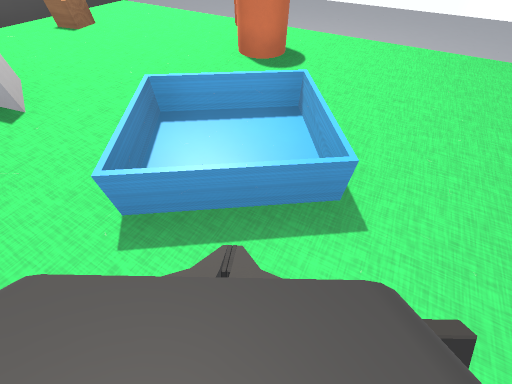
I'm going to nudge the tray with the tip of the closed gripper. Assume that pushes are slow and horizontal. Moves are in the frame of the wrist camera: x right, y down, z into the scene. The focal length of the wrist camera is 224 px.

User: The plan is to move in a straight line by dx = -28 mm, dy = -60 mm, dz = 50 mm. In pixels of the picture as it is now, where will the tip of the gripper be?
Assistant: [200, 150]

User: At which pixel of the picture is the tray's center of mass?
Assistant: [231, 136]

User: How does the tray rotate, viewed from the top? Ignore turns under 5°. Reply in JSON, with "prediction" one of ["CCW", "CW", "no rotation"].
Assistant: {"prediction": "CW"}

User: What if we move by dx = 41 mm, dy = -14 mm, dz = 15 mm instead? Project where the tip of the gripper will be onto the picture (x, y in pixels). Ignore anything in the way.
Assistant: [310, 223]

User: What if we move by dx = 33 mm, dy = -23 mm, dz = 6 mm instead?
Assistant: [299, 208]
